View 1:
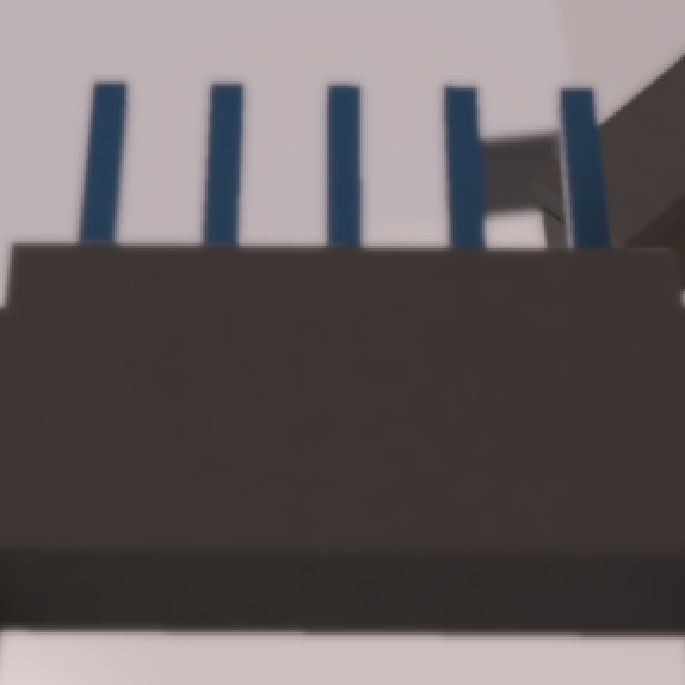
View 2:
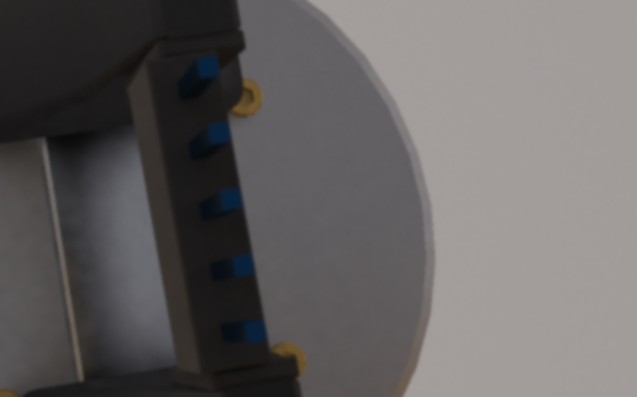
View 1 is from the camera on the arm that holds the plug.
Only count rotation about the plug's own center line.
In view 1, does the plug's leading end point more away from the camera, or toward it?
Away

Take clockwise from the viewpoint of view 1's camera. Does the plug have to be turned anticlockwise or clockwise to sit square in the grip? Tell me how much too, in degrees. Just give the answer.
1 deg anticlockwise
